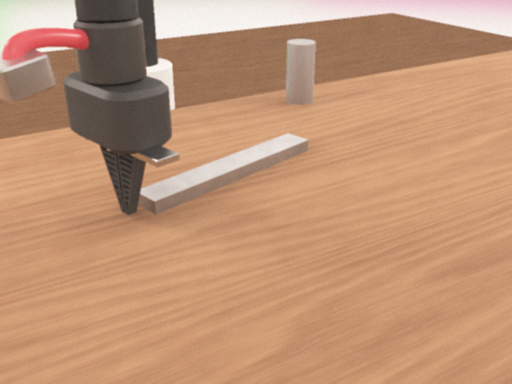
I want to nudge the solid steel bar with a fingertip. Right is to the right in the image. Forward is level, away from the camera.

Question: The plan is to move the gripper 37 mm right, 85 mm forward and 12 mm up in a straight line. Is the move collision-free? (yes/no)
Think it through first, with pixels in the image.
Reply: Path of the gripper's tip: (129, 211) to (181, 162)
Height above the table: 4 mm to 16 mm
After 15 mm, a finger hits the solid steel bar at (144, 195).
Answer: no
